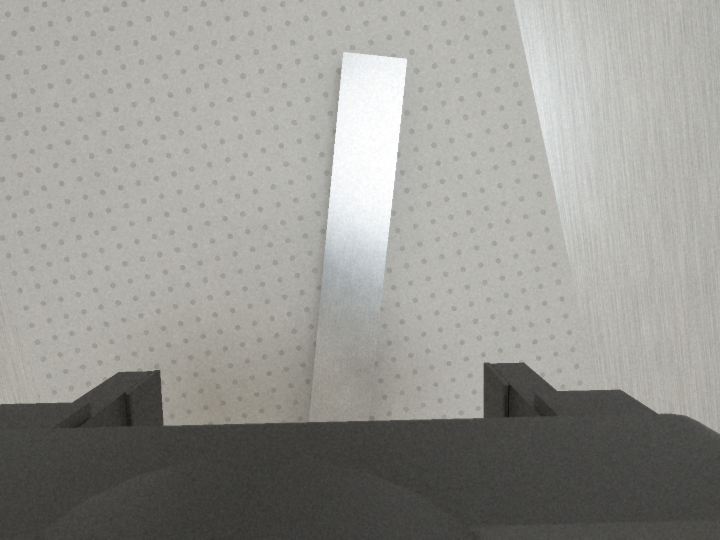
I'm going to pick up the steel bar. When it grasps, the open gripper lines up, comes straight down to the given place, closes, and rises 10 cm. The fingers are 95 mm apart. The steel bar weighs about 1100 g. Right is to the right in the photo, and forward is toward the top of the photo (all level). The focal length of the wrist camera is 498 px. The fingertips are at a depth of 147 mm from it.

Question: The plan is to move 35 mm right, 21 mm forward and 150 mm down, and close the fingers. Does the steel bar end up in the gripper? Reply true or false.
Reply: true

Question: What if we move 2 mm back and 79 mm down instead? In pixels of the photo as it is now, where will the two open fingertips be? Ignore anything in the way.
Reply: (229, 338) and (437, 333)

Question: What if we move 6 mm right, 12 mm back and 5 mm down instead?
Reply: (190, 428) and (497, 420)
